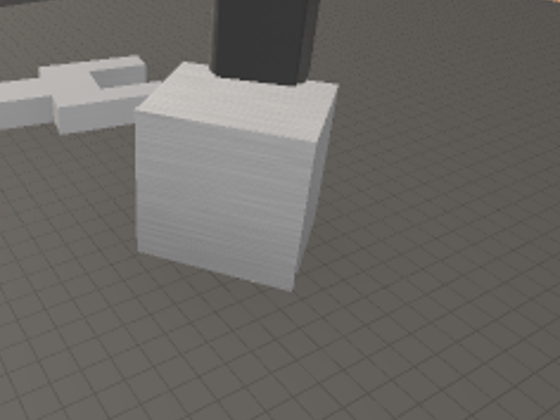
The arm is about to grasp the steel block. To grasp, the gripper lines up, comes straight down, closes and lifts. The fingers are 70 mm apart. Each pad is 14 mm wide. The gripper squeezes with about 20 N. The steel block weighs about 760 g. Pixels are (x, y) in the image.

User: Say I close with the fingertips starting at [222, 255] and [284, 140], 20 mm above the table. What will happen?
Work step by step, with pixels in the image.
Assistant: Way in: clear.
The fingers overlap it by 30 mm from their tips.
Width at the pads: 39 mm
Once gripped, the pads press on it head-on.
Weight: about 760 g
Center of mass: [234, 170], 8 mm horizontally from the middle of where it's gripped
The pads can hold that.
Answer: It's held firmly, and lifts cleanly.
